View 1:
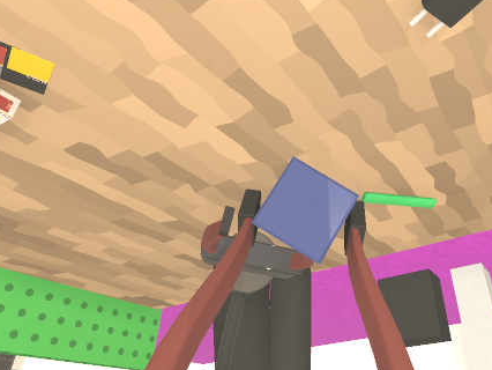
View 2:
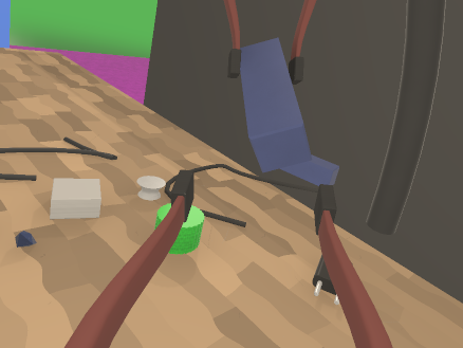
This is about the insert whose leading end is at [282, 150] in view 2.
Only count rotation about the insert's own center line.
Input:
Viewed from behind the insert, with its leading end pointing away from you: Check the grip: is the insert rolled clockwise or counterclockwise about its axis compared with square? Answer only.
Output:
Clockwise
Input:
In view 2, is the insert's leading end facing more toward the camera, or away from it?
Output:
Toward
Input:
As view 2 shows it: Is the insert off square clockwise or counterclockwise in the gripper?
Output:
Counterclockwise
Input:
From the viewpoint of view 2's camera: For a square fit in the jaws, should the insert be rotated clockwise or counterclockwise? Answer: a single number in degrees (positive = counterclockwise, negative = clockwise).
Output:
-25
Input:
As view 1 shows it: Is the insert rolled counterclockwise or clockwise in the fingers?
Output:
Clockwise
